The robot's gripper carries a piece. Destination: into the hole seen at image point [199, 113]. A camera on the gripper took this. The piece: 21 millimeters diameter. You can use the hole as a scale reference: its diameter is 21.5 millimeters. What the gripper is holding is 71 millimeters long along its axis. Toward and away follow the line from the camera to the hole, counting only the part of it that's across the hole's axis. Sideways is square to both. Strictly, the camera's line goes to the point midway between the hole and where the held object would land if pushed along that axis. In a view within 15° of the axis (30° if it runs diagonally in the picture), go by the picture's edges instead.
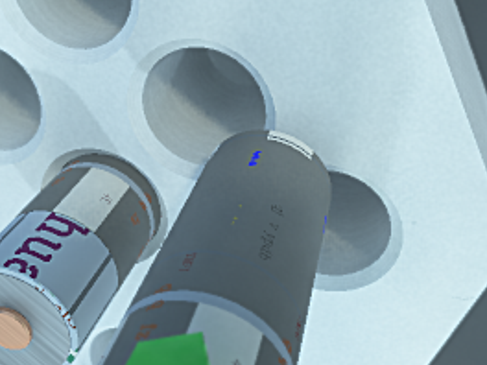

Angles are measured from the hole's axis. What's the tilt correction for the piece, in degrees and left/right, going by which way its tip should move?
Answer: 1.7° right
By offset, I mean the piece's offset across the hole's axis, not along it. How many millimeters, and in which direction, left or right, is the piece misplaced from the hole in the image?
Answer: 15.4 mm, right
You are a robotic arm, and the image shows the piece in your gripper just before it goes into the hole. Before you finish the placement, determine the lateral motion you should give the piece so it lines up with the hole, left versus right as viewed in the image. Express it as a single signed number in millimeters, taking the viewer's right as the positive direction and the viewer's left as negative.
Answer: -15.4 mm
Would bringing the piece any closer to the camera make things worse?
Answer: No
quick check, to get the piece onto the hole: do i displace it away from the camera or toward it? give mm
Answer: toward the camera, 4.3 mm
